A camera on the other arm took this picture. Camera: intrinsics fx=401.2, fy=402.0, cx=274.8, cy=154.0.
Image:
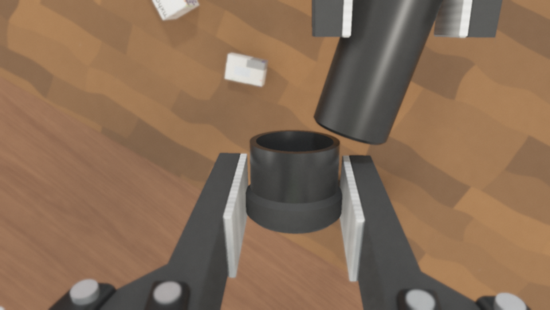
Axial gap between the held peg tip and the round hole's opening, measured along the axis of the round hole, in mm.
3.1 mm
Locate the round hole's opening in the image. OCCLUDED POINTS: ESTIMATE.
(294, 140)
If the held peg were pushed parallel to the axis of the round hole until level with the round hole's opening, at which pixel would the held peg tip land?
(347, 141)
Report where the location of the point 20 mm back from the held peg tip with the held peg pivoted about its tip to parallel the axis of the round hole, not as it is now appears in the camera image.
(352, 62)
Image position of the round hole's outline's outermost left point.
(256, 139)
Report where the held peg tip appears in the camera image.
(348, 131)
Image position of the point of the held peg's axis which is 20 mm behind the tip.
(372, 65)
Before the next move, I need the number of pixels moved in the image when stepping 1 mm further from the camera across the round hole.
0.9
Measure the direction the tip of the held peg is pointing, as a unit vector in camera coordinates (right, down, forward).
[-0.29, 0.91, 0.29]
